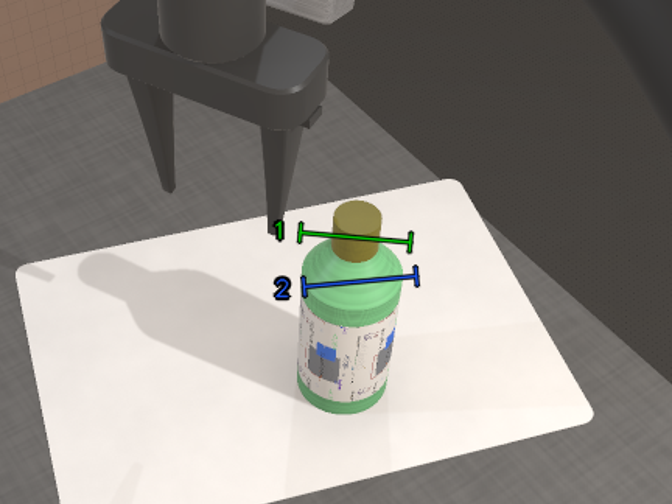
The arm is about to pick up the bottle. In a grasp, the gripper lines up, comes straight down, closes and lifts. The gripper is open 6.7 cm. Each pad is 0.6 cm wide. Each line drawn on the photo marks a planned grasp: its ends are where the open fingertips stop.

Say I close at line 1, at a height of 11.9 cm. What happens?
It slips out of the fingers as they lift.
